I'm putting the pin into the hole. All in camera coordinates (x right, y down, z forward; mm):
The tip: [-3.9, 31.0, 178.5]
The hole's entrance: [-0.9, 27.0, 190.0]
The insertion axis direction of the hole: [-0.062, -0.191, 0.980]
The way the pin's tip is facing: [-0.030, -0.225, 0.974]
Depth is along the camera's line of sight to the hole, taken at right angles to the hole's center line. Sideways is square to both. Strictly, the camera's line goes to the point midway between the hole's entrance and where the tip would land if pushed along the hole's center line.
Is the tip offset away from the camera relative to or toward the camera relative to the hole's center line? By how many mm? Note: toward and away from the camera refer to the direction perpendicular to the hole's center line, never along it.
away, 1.2 mm

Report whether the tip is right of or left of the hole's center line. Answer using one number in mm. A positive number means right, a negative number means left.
-3.9

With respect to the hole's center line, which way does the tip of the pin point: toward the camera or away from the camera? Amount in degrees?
toward, 1.7°

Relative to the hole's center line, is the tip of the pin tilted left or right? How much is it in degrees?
right, 2.1°
